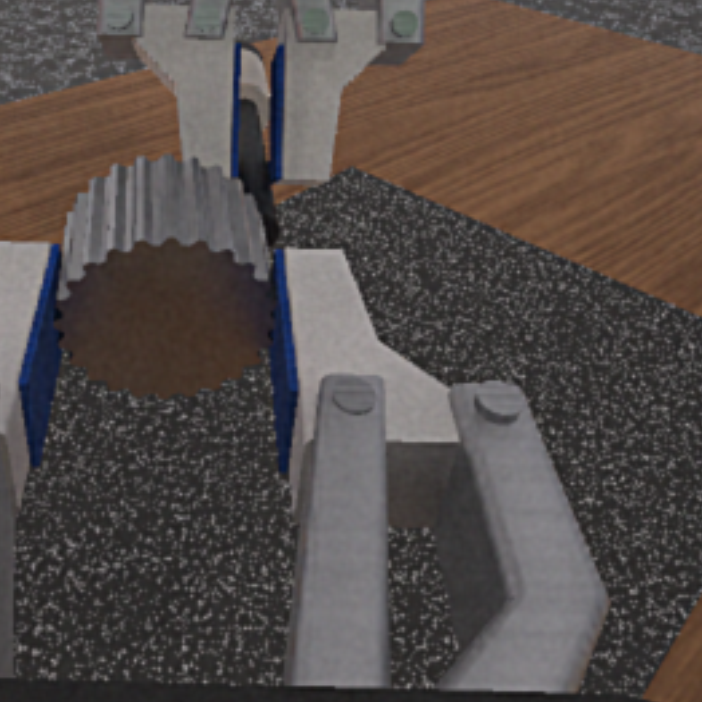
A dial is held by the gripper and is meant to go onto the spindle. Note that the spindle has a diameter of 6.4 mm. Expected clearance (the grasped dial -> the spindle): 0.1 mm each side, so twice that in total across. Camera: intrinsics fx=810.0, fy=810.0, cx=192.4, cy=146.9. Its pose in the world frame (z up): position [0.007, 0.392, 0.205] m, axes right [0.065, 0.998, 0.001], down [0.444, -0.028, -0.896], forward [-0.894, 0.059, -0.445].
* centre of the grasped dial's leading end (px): (164, 235)
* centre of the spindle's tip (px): (259, 231)
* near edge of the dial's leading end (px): (161, 160)
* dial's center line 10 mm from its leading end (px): (165, 282)
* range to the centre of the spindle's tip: 13.0 cm
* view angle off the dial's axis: 40°
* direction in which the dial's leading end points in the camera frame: [-0.05, -0.55, 0.83]
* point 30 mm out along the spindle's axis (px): (273, 341)
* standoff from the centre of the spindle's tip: 9.3 mm
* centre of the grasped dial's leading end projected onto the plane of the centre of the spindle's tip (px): (167, 208)
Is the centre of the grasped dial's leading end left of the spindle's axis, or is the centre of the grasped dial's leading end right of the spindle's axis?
left
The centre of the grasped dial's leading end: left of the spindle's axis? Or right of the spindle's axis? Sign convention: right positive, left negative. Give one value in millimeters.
-14.5
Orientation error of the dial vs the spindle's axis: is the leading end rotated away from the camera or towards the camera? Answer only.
towards
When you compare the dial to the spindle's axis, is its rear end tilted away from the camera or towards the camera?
away
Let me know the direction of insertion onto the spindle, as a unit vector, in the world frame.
[-0.99, 0.08, -0.10]
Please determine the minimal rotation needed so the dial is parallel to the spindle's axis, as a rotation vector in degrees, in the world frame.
[-1, -13, -4]
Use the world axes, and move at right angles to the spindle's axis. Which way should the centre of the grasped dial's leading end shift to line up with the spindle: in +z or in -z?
-z
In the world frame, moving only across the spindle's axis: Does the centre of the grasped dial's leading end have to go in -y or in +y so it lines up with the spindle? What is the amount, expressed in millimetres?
14.5 mm +y
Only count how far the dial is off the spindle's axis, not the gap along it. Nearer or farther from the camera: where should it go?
farther
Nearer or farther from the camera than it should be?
nearer
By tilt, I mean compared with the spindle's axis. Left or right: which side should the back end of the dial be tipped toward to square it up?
Left
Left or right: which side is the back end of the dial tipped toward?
Right
